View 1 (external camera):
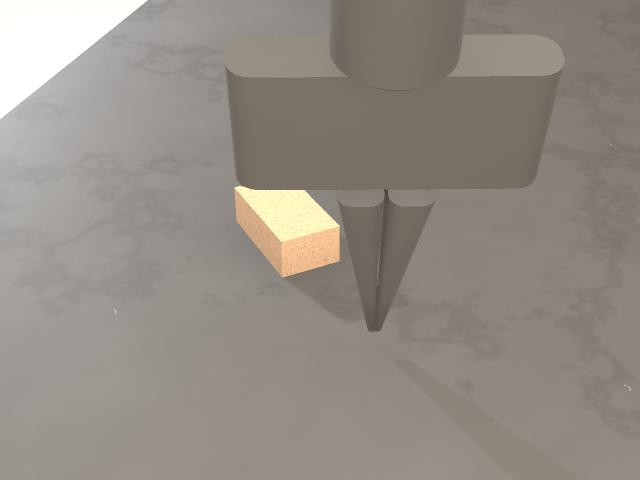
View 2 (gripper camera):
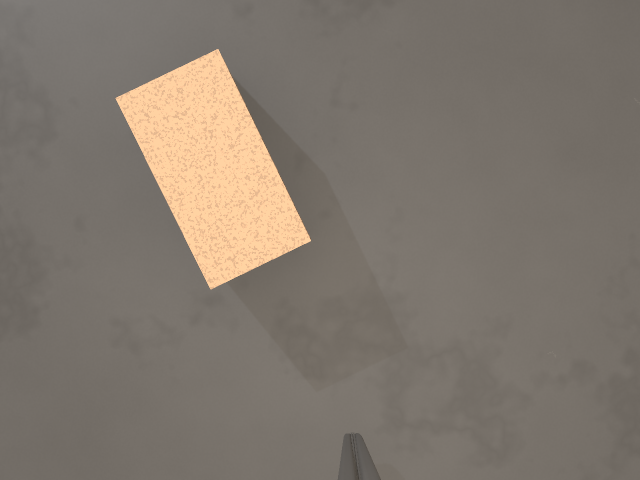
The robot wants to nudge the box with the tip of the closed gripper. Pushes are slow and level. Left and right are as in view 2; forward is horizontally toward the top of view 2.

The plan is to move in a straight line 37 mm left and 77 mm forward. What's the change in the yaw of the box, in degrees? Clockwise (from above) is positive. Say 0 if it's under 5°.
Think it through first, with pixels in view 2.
The push goes from (352, 437) to (249, 229).
In view 2, it goes mostly up.
The center of mass is at (221, 174).
The push's line passes through the center of mass.
Pushing up, through the center of mass, slides it with almost no turn.
Answer: 0

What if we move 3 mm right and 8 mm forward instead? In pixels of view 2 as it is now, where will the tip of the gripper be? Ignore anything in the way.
(360, 415)

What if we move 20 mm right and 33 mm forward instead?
(406, 349)
